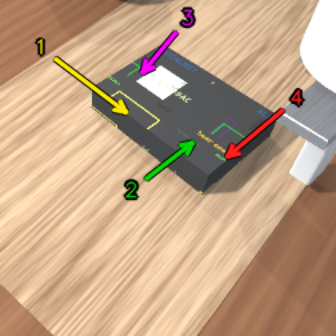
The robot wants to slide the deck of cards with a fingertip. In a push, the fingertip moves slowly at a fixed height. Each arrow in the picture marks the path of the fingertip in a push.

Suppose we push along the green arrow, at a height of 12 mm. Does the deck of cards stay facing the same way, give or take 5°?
No.
